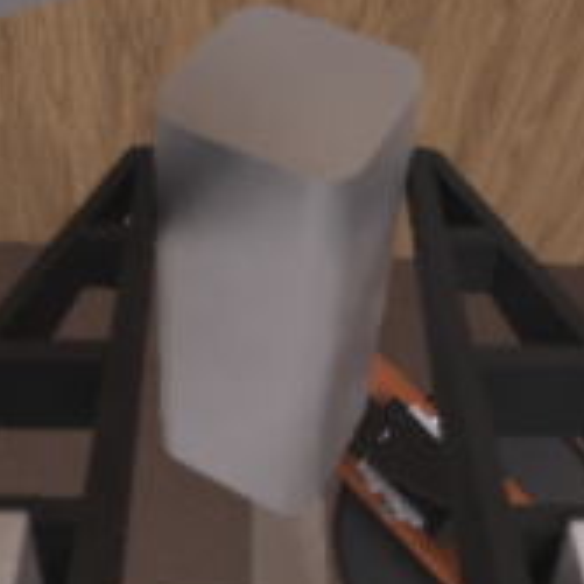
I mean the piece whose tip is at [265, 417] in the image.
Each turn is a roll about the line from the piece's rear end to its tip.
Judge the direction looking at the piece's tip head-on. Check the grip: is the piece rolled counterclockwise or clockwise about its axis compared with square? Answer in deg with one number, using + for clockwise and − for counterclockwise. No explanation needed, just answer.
-28.3
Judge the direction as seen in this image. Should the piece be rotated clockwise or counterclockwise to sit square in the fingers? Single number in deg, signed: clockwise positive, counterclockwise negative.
-28.3
